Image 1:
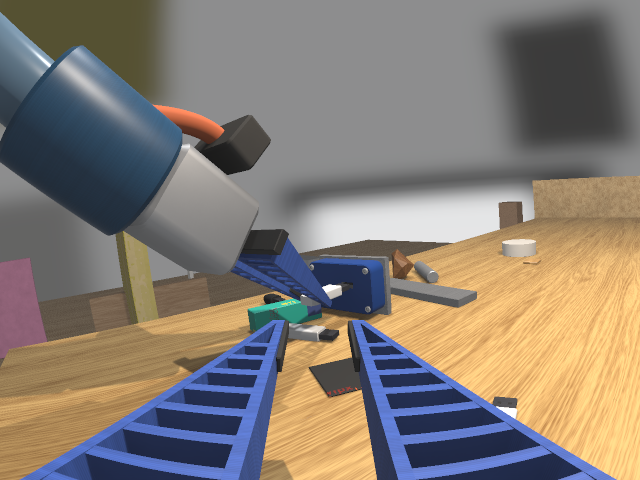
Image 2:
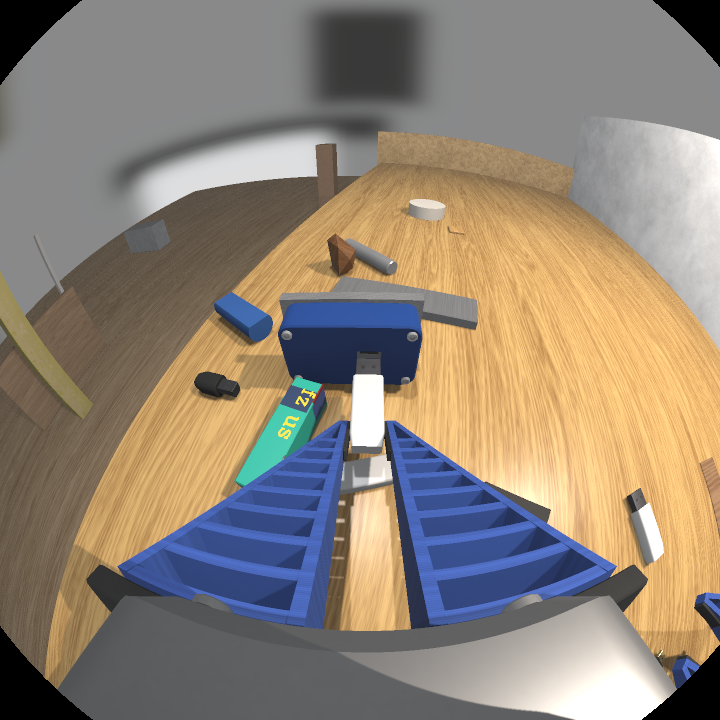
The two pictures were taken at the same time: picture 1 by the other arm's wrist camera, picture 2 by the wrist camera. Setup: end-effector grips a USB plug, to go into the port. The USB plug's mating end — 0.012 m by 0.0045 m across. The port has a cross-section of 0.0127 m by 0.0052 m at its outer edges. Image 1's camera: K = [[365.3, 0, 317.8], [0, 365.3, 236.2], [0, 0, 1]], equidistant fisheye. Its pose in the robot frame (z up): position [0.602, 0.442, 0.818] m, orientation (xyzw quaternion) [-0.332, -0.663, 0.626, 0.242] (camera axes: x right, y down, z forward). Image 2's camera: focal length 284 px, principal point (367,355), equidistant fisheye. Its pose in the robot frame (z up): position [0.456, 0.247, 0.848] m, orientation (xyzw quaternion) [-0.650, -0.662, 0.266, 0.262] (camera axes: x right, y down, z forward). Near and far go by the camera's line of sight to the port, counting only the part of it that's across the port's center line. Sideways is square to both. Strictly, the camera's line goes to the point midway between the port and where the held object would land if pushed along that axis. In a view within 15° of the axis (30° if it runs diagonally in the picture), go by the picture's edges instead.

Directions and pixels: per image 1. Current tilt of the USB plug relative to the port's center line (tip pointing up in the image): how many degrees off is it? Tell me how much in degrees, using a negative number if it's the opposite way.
0
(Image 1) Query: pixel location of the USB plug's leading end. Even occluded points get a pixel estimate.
(344,286)
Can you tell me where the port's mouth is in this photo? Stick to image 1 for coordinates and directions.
(347,285)
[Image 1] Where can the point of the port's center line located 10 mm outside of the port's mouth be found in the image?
(340,287)
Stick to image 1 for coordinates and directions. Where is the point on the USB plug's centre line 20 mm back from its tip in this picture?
(329,292)
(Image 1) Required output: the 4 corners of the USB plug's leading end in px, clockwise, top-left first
(338,283), (349,284), (349,289), (339,288)
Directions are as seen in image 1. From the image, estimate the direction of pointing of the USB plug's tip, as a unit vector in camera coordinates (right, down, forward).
[0.66, -0.14, 0.74]
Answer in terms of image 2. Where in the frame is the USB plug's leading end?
(368,361)
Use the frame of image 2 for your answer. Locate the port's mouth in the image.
(369,355)
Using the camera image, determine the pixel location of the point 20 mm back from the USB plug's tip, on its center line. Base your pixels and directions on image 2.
(367,393)
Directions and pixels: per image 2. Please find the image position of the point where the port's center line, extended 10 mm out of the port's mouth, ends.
(368,369)
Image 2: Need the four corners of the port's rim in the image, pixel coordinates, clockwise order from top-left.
(356,351), (381,351), (381,358), (356,358)
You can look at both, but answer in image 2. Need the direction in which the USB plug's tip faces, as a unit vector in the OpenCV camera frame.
[0.02, -0.72, 0.69]
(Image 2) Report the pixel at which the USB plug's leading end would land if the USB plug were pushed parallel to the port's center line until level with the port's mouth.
(368,355)
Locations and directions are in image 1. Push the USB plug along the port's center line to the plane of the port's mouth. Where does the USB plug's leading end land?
(347,285)
